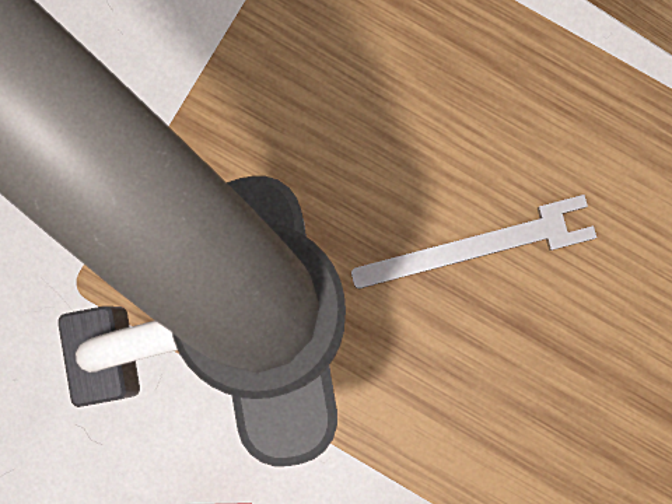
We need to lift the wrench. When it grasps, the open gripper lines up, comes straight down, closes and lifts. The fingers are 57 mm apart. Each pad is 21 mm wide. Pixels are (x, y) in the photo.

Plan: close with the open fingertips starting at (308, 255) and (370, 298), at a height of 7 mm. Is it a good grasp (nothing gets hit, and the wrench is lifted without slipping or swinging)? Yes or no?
No
